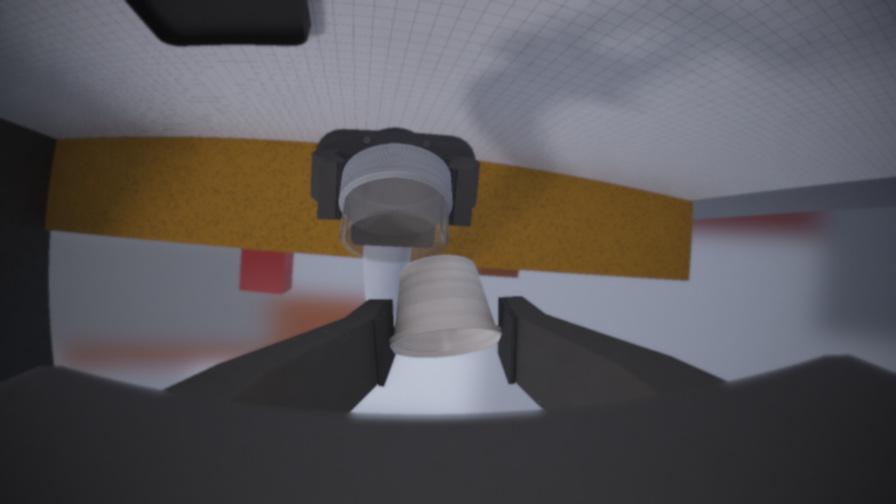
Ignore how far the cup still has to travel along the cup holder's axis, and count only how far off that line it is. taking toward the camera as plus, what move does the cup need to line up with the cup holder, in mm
+14.4 mm
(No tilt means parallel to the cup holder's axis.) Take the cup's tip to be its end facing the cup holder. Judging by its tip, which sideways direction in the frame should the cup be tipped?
Right
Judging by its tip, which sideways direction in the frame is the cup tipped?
Left
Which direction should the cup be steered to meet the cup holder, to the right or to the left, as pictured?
It should be steered to the left.
